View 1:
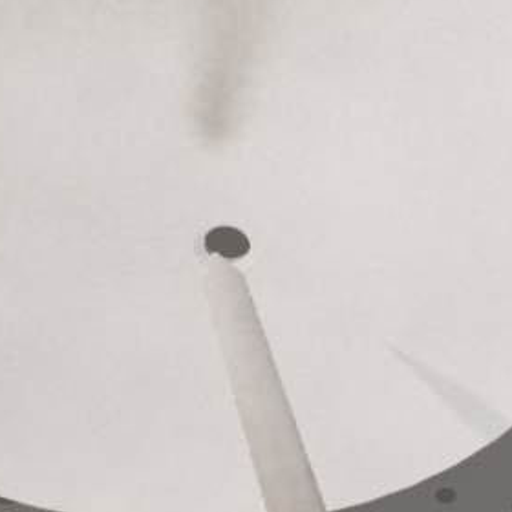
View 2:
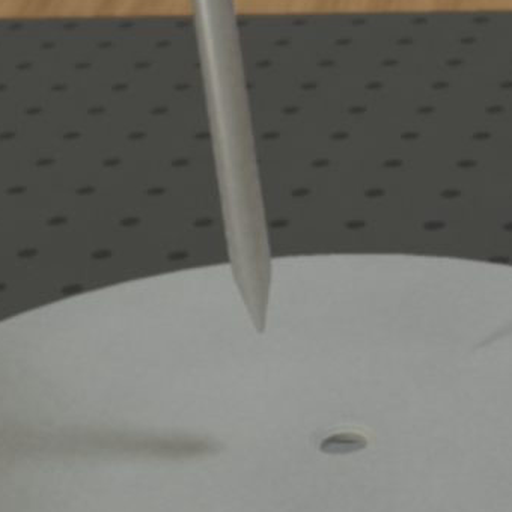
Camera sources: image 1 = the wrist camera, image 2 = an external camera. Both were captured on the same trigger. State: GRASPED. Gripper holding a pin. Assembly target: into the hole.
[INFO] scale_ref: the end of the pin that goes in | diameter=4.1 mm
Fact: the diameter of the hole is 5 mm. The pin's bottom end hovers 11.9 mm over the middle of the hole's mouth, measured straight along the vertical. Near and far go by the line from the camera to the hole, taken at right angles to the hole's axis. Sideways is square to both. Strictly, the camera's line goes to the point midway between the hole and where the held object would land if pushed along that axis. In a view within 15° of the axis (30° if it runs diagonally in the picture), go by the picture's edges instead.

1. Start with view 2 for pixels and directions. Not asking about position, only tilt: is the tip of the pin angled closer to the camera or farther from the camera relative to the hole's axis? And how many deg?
closer, 18 deg

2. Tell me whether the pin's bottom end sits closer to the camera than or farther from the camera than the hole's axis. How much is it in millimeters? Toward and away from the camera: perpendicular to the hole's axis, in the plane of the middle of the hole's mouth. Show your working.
View 2: tip at (260, 332), hole at (342, 437)
View 1: tip at (214, 254), hole at (225, 248)
Let g be the gap along the axis, d the offset away from view 2's camera, and s the offset to the right in view 2
s ≈ -7.0 mm
In view 2 it looks 11.5 mm out along the axis: 0.87 g + 0.49 d + 0.01 s = 11.5
In view 1 it looks -0.8 mm across the axis (right is positive): 0.91 d + 0.42 s = -0.8
Solving: g = 12.0 mm, d = 2.4 mm
=> farther, 2.4 mm

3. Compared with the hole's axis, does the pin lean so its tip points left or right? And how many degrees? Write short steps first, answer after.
Tip at (260, 332)
30 mm back along its center line: (217, 37)
If it were straight, that would be at (223, 51)
The difference has a component of 6.0 px left
At about 10.29 px/mm, that's 6.0 / 10.29 = 0.6 mm
Its tail end leans asin(0.6 / 30) = 1° that way, so its tip points right
=> right, 1 deg

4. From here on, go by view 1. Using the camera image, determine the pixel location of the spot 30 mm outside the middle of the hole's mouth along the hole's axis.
(169, 429)

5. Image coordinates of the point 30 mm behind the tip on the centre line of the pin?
(271, 433)

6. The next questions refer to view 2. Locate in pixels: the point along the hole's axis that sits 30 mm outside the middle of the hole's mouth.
(311, 167)

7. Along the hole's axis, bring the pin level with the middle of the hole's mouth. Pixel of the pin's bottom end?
(274, 435)

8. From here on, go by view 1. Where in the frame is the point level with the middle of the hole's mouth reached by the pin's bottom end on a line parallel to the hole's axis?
(234, 193)
